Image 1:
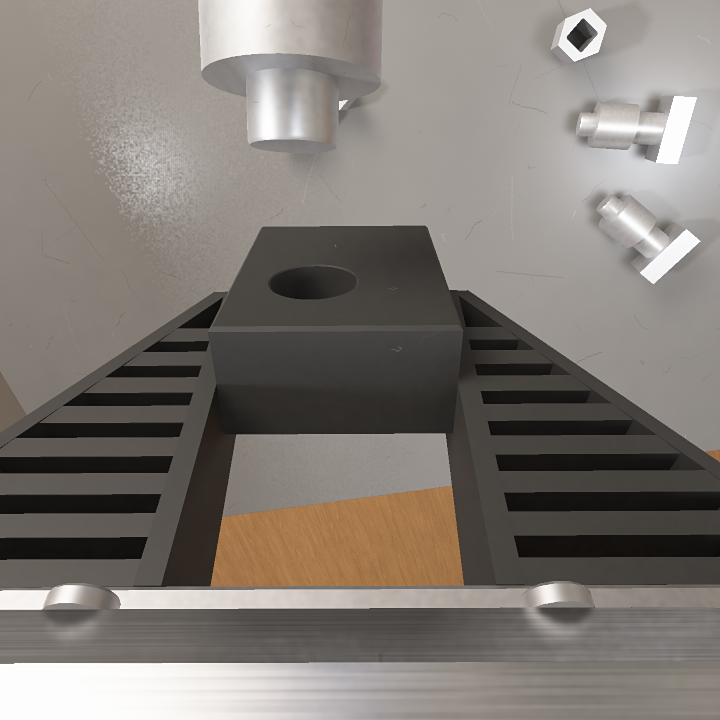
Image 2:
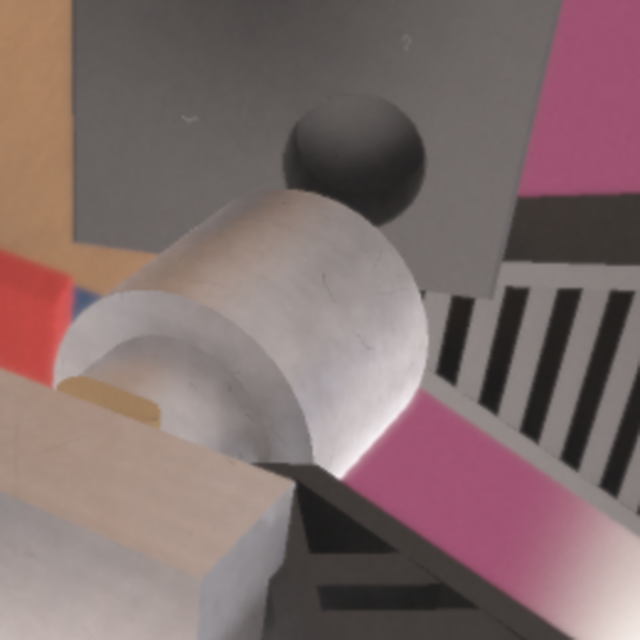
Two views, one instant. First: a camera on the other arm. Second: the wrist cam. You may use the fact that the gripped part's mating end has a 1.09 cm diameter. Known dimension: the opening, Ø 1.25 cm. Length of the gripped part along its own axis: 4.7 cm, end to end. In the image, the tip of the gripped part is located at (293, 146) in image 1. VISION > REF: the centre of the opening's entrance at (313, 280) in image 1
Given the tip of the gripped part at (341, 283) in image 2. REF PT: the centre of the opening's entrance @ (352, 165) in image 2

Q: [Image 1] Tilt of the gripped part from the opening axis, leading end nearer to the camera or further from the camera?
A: Nearer

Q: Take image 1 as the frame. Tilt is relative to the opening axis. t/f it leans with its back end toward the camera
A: false

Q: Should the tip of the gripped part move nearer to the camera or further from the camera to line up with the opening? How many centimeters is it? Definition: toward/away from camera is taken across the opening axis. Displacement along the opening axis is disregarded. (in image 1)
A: Further, 0.18 cm

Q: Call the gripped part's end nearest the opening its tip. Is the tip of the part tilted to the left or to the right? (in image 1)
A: The tip is tilted to the left.

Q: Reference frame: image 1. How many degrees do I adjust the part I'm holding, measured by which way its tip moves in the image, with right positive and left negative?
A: 3.1°

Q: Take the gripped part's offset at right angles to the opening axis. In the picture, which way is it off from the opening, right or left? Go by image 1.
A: left
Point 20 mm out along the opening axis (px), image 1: (305, 129)
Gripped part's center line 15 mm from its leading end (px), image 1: (292, 9)
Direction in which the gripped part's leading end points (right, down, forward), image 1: [-0.02, 0.98, 0.22]
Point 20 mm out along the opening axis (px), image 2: (315, 275)
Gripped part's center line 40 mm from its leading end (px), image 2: (51, 545)
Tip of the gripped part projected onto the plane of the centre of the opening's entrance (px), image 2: (372, 182)
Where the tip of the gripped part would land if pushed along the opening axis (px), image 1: (302, 286)

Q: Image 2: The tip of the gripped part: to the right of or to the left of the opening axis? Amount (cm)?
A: Right, 0.21 cm

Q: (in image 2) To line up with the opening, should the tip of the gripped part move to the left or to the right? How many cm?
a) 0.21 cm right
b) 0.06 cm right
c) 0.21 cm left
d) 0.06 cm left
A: c
